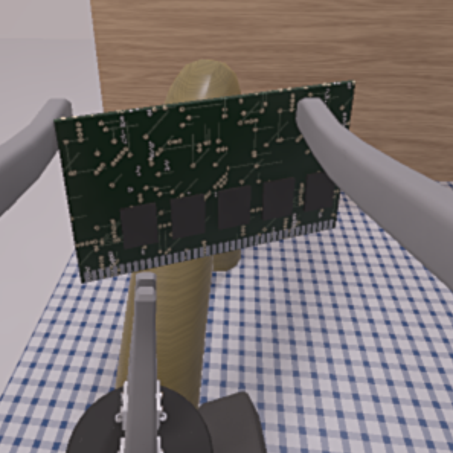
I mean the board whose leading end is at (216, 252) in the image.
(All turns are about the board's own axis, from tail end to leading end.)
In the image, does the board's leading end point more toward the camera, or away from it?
Away
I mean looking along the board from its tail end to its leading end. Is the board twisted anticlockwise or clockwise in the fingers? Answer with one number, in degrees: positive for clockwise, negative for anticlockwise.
-16
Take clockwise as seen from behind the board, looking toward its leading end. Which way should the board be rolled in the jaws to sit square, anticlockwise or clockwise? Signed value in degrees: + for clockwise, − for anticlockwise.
16
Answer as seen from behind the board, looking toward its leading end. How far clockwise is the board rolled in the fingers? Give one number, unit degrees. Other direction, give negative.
-16
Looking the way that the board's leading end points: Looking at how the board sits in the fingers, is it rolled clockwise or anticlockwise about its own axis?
Anticlockwise
